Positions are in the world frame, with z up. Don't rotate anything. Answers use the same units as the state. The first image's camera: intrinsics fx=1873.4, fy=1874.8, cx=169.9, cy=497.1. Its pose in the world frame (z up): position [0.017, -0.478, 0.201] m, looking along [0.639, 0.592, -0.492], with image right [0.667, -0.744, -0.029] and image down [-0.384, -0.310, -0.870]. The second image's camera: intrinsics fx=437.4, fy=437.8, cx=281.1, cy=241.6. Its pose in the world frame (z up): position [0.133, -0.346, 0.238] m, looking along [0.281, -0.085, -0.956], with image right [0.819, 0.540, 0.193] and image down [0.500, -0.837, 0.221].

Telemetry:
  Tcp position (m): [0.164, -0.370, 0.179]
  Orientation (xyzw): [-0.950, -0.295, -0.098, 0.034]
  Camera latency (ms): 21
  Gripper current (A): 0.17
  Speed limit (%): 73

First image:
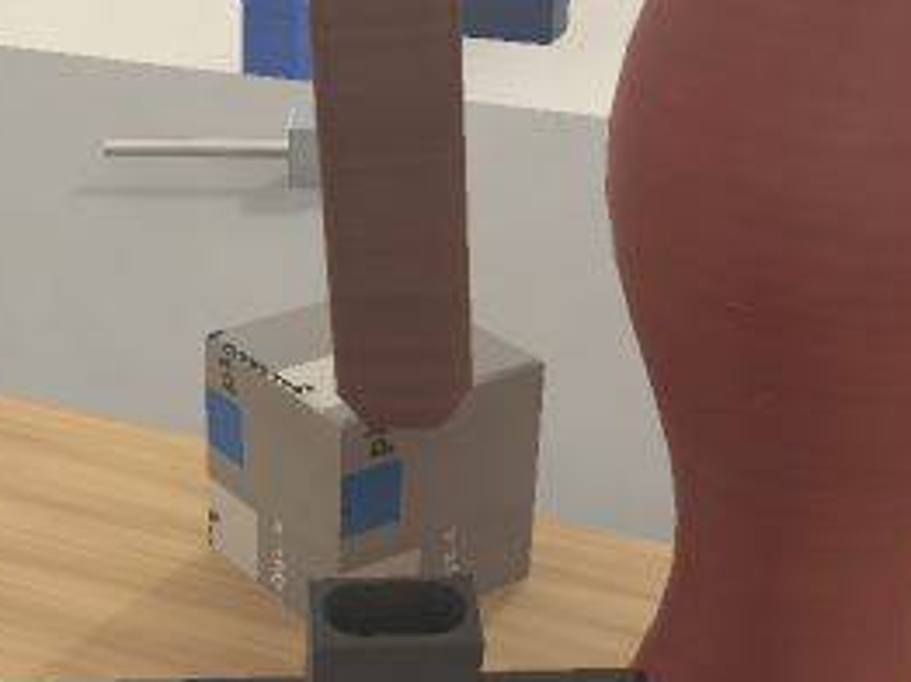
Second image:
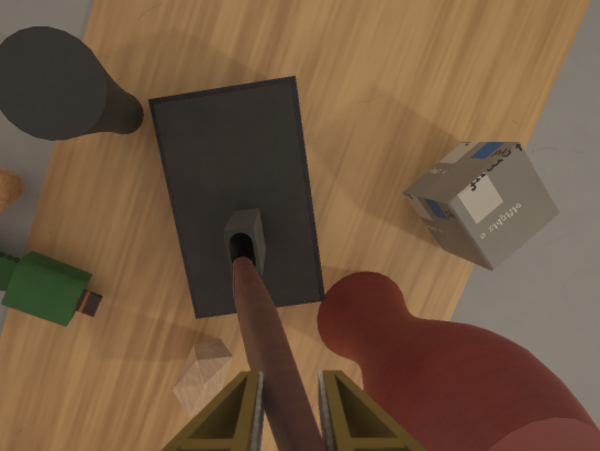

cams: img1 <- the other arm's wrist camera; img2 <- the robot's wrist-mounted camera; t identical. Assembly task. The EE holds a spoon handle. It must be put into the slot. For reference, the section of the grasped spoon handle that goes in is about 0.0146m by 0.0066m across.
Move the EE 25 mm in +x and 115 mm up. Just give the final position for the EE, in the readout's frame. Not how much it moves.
[0.189, -0.370, 0.294]
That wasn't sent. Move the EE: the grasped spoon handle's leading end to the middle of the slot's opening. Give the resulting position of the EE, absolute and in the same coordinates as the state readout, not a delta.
[0.166, -0.368, 0.153]
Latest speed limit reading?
73%
